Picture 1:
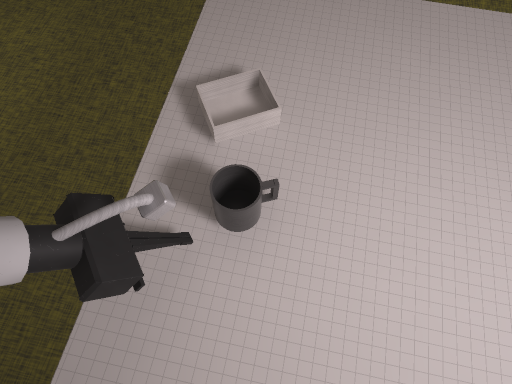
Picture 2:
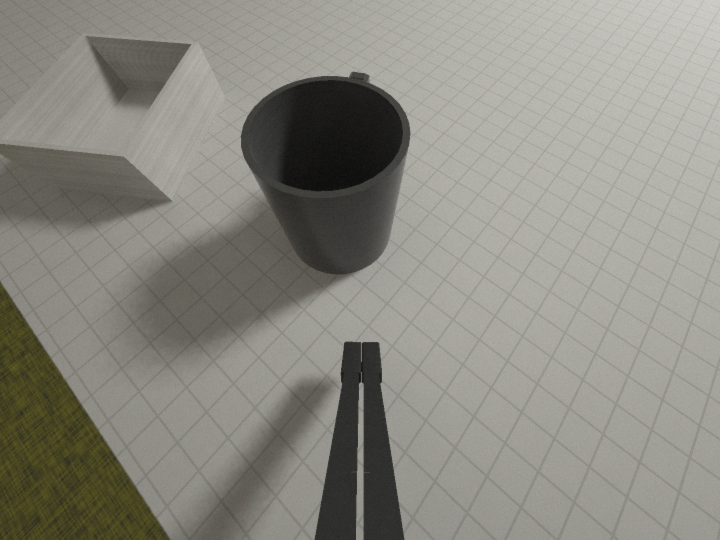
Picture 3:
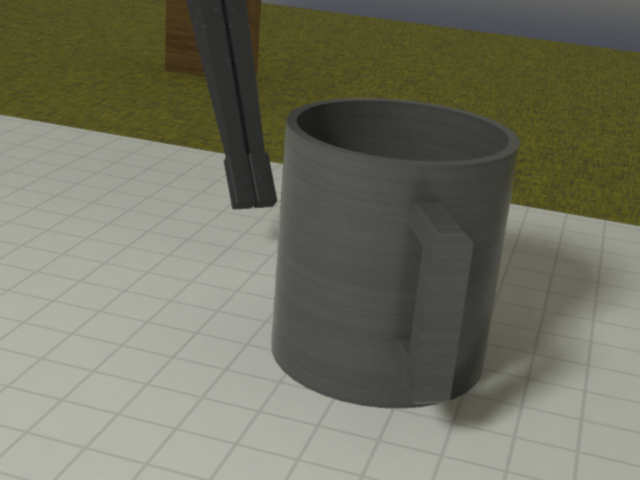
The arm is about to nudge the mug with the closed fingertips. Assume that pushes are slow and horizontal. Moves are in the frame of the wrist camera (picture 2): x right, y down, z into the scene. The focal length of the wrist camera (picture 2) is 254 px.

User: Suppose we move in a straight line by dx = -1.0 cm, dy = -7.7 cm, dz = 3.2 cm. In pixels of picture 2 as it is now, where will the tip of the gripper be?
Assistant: (346, 219)

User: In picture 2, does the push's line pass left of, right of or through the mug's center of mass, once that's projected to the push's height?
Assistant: Through it

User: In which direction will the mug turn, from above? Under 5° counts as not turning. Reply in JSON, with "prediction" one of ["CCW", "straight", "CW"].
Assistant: {"prediction": "straight"}

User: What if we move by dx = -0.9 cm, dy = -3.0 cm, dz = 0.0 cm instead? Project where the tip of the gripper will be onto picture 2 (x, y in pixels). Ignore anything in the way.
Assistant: (345, 293)

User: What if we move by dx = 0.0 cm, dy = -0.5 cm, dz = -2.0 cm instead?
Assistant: (362, 349)

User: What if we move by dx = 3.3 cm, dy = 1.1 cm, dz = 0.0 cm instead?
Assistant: (421, 366)

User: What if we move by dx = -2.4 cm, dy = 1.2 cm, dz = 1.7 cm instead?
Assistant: (322, 358)
